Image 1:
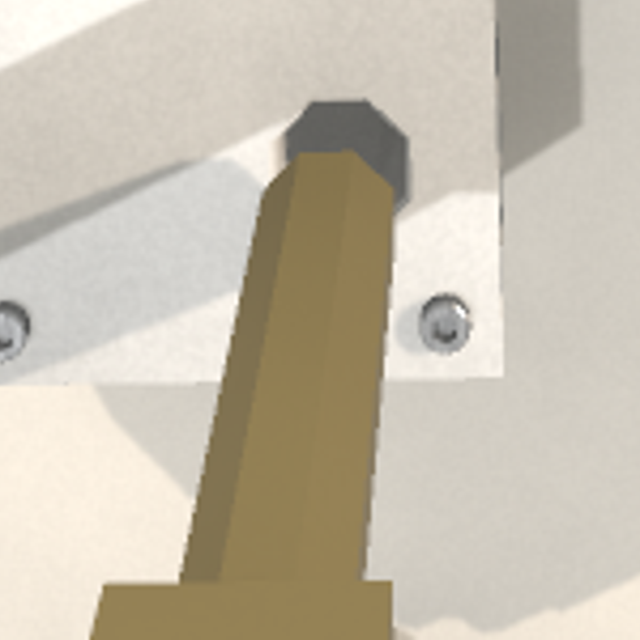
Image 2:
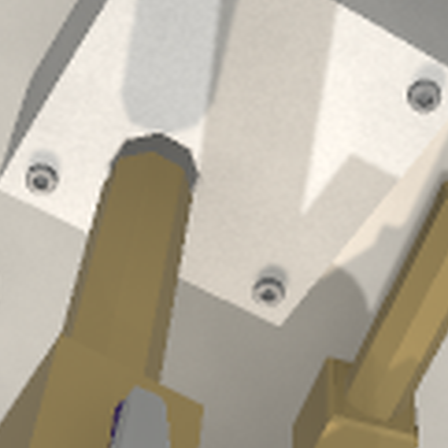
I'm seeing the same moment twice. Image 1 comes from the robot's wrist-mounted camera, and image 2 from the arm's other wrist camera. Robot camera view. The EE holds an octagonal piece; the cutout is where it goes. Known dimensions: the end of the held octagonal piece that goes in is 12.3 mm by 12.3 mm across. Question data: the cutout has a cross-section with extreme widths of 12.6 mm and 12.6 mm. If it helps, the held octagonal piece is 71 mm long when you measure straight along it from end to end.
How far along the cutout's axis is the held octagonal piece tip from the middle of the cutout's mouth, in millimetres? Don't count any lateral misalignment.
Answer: 6.0 mm

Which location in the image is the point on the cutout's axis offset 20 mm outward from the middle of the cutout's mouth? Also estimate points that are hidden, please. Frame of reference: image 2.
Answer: [142, 252]

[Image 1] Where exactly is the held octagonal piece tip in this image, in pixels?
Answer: [328, 217]

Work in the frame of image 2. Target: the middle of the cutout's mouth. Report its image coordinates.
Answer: [154, 172]

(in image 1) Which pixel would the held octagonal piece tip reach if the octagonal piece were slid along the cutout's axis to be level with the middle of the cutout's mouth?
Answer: [334, 179]

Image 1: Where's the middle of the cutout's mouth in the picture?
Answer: [340, 171]

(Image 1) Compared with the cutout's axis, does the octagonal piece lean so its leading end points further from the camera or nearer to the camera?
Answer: nearer

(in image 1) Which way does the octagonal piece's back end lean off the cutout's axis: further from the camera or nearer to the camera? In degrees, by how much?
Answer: 2.7° further

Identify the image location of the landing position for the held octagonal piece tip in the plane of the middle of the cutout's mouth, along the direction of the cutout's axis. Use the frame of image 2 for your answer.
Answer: [151, 167]

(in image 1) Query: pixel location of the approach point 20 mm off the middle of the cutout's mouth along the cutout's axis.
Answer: [319, 306]

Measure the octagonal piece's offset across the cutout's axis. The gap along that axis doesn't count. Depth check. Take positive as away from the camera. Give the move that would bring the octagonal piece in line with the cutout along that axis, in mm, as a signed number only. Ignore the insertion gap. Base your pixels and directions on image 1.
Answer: -0.9

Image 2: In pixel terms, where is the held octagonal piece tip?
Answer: [147, 190]

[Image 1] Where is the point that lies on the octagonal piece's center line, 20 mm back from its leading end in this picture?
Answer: [304, 376]

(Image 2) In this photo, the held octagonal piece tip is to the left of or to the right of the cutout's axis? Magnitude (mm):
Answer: 0.5 mm left
